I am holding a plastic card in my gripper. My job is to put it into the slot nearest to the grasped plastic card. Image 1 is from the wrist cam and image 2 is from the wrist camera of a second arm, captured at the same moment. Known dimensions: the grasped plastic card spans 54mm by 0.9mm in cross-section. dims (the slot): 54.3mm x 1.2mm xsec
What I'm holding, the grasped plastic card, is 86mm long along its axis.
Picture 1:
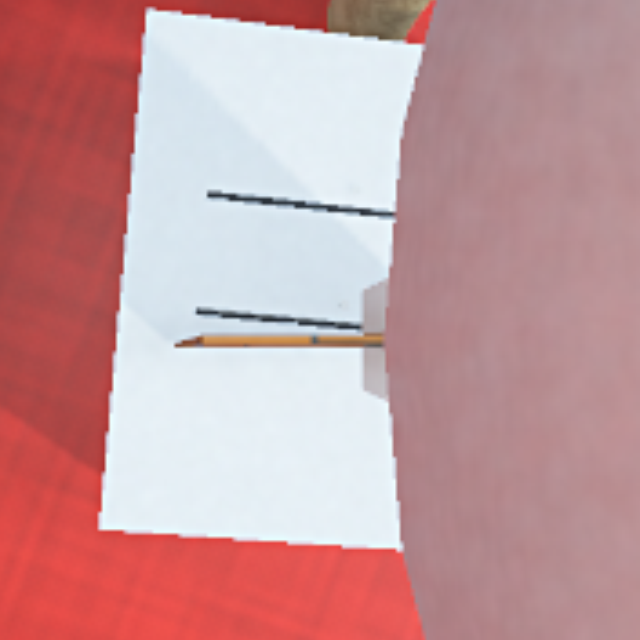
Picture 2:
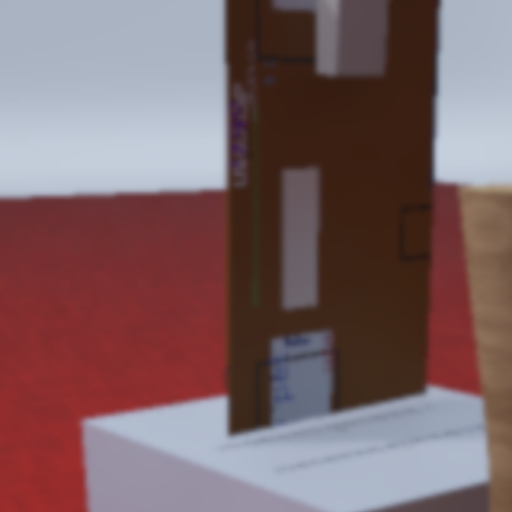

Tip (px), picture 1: [322, 345]
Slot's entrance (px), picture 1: [342, 325]
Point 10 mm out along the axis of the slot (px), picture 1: [352, 328]
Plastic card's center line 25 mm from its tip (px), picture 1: [347, 344]
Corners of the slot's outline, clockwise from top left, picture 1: [202, 308], [477, 335], [477, 341], [201, 315]
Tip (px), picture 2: [333, 414]
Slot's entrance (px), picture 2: [330, 426]
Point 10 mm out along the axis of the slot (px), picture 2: [329, 378]
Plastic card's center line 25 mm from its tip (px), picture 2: [335, 295]
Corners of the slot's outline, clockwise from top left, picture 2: [218, 447], [427, 407], [430, 407], [222, 448]
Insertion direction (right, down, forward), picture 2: [0.01, 0.97, 0.22]
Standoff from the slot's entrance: 1 mm
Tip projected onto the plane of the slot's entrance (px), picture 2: [333, 420]
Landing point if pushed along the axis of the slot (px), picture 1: [321, 345]
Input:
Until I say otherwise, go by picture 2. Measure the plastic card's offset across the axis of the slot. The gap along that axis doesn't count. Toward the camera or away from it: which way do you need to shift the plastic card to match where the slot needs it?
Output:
Toward
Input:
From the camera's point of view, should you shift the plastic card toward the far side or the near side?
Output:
The near side
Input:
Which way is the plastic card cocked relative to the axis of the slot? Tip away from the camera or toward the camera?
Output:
Away
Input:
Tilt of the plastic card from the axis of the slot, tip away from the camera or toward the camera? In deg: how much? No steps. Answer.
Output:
3° away
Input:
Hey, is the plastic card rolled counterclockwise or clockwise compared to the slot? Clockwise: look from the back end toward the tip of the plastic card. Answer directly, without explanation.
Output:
Counterclockwise
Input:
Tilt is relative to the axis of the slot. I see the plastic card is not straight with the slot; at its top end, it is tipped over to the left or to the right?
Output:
It is tipped to the right.
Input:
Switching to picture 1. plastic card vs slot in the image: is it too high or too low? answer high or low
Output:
low
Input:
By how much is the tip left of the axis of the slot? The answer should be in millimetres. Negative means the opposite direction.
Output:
4
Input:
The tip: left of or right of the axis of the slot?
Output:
Left
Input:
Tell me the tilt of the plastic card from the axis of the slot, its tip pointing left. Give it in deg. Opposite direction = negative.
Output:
0
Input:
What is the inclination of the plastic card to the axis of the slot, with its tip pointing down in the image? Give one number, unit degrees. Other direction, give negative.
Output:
4
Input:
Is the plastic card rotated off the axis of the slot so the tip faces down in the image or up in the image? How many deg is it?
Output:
4° down
